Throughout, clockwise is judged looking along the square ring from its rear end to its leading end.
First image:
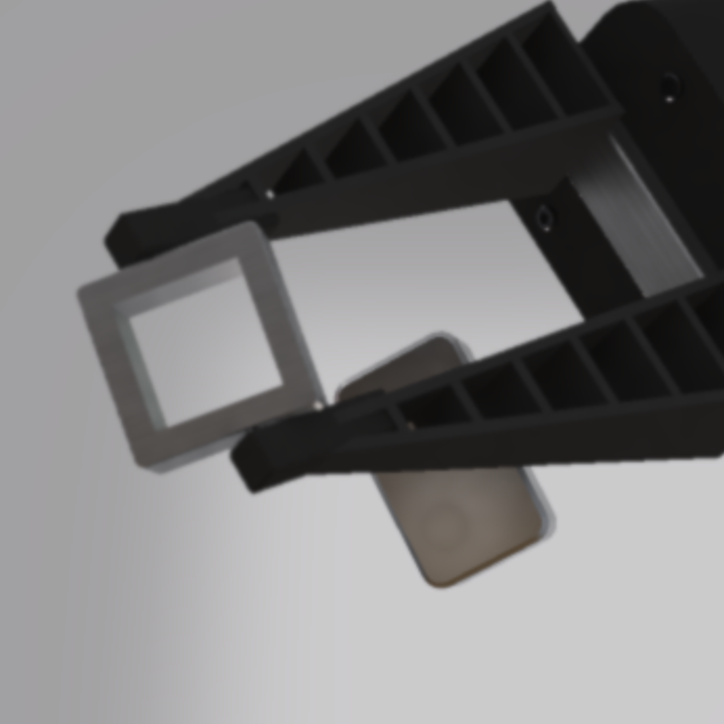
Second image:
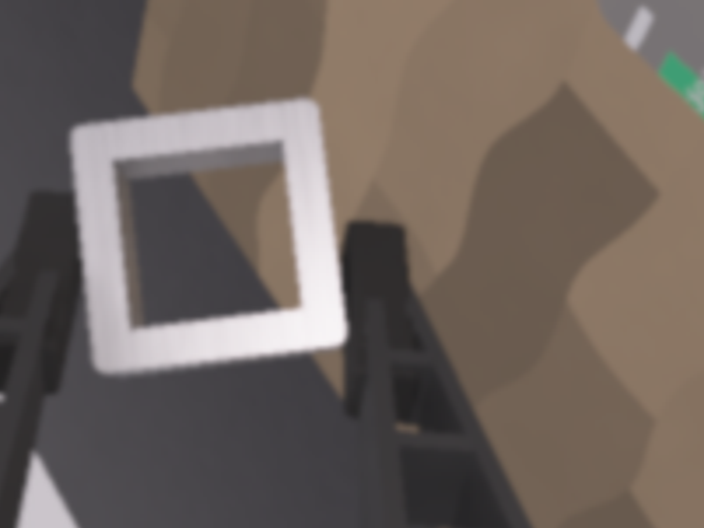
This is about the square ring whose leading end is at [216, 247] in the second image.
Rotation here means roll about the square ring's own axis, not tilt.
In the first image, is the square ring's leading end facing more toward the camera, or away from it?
toward

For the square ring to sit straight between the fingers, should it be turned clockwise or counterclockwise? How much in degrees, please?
11° clockwise

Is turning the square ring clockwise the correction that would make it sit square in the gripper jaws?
yes
